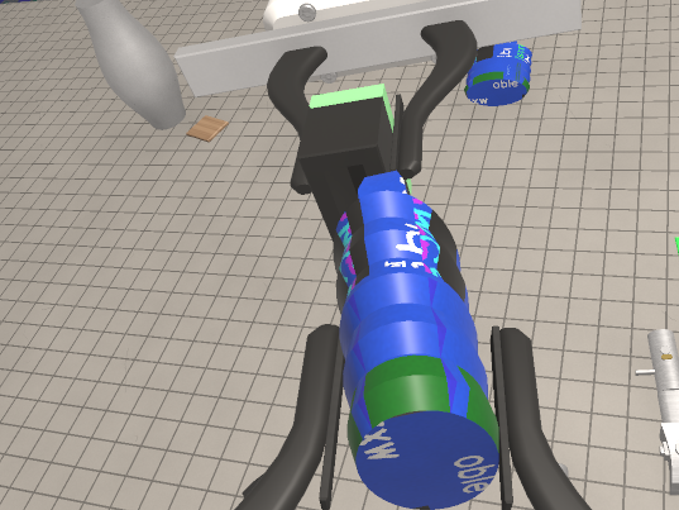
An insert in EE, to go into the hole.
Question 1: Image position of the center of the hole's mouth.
(356, 205)
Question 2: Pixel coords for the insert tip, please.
(388, 201)
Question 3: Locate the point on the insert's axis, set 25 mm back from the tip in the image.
(405, 308)
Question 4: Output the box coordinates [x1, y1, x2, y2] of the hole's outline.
[322, 164, 387, 241]
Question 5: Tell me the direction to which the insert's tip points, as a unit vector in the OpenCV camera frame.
[-0.15, -0.77, 0.62]
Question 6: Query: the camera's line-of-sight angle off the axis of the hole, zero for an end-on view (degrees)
42
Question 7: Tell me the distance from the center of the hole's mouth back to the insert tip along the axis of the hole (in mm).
13
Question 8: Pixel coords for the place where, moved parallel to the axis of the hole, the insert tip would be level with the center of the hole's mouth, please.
(392, 160)
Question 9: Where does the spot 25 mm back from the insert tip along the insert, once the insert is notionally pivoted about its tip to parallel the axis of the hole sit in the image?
(380, 301)
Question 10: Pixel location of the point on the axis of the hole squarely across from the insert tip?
(350, 246)
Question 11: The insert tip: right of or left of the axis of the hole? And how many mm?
6 mm right
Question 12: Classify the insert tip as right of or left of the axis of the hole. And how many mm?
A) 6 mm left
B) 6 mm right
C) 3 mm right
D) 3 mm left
B
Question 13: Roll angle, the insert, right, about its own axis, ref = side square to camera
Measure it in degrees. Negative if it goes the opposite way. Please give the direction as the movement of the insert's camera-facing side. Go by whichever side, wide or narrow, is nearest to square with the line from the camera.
-5
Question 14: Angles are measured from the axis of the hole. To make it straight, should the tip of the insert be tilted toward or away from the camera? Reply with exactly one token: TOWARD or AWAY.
AWAY
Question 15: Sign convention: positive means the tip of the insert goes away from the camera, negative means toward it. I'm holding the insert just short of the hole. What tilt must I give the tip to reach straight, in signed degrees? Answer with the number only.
4
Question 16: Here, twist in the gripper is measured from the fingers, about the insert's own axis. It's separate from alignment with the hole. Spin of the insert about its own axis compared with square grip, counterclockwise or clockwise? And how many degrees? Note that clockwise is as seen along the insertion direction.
10° counterclockwise
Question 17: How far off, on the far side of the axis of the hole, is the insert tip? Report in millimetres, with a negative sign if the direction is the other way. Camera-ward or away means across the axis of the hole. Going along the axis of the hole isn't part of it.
-13
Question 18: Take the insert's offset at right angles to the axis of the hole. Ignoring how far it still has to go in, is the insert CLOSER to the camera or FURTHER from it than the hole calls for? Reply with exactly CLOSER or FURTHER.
CLOSER
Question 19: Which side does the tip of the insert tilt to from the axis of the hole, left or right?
Left
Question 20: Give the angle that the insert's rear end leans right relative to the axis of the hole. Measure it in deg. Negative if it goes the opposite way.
10
